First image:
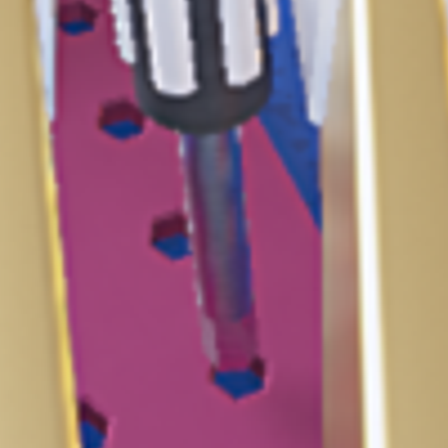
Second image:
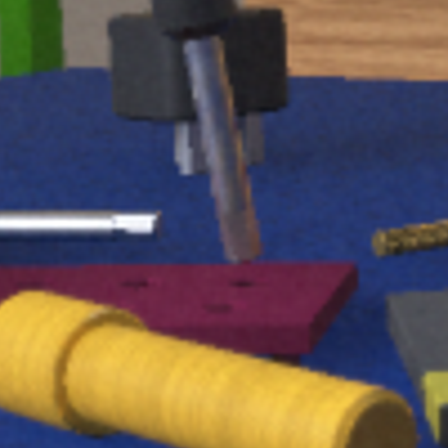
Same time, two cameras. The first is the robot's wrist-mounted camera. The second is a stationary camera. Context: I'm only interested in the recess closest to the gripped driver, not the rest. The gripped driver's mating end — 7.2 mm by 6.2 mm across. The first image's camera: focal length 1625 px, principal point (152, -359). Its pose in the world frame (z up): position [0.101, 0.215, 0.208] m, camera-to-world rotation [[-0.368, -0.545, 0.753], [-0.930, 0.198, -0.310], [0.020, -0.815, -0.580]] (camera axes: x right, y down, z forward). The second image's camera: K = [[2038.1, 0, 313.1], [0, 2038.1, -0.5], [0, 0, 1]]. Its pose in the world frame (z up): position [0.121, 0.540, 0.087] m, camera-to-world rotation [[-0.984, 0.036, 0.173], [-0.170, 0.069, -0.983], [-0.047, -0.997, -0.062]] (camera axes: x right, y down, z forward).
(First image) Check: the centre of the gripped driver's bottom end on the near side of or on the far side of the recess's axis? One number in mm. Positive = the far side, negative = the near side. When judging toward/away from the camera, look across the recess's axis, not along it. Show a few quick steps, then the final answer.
The first image: bottom at (231, 351), recess at (240, 369)
The second image: bottom at (245, 258), recess at (249, 281)
Let g be the gap along the axis, d the offset away from the first image's camera, and s the offset to the right in the first image
s ≈ -1.3 mm
In the first image it looks 2.0 mm out along the axis: 0.51 g + 0.86 d = 2.0
In the second image it looks 4.4 mm out along the axis: 0.98 g + 0.13 d + 0.15 s = 4.4
Solving: g = 4.8 mm, d = -0.5 mm
=> -0.5
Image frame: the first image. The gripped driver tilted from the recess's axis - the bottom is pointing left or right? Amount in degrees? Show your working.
Bottom at (231, 351)
50 mm back along its center line: (201, 62)
If it were straight, that would be at (253, 96)
The difference has a component of 55.3 px left
At about 8.98 px/mm, that's 55.3 / 8.98 = 6.2 mm
Its top leans asin(6.2 / 50) = 7° that way, so its bottom points right
=> 7° right
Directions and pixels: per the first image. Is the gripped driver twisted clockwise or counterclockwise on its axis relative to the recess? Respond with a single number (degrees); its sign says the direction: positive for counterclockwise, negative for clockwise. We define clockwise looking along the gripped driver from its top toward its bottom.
-20
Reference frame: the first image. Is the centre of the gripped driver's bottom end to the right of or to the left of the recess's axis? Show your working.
Bottom at (231, 351), recess at (240, 369)
Gap along the axis ≈ 4.8 mm
Pushed straight in, it lands at (229, 371)
Its miss has a component of 10.4 px left
Scale that way ≈ 7.74 px/mm
Offset = 10.4 / 7.74 = 1.3 mm
=> Left
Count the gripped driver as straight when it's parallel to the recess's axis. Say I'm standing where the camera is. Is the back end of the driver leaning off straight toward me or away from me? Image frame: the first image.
Away
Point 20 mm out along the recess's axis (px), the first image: (248, 279)
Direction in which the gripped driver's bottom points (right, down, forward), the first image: [0.09, 0.87, 0.49]
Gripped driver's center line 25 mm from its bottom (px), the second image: (219, 133)
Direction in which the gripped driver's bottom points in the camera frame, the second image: [0.19, 0.98, 0.10]
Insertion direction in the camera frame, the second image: [0.05, 1.00, 0.06]
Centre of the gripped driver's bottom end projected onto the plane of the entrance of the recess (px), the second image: (246, 283)
